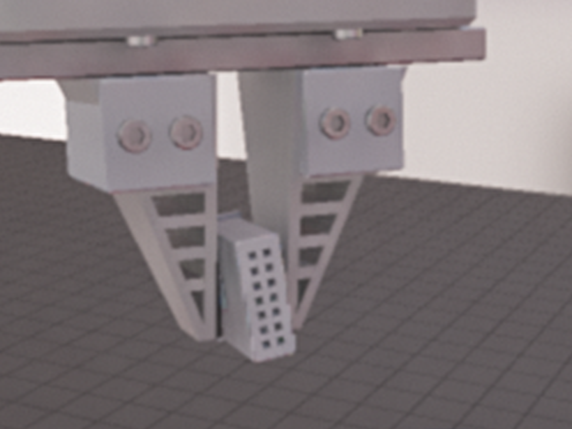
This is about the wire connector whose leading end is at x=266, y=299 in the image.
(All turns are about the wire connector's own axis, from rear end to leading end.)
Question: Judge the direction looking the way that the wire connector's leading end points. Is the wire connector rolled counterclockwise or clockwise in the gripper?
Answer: Clockwise
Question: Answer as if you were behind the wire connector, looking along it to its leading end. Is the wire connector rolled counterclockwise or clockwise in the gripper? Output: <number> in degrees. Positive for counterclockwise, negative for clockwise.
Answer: -7
